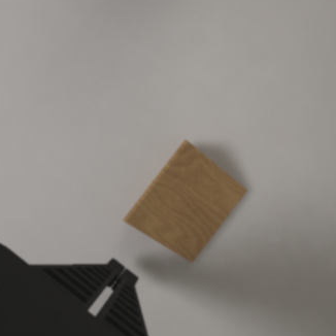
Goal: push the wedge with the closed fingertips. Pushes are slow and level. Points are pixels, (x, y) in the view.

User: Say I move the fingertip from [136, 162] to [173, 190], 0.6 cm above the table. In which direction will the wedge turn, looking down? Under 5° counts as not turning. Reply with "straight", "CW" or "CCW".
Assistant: straight

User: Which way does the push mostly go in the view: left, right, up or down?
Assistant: right
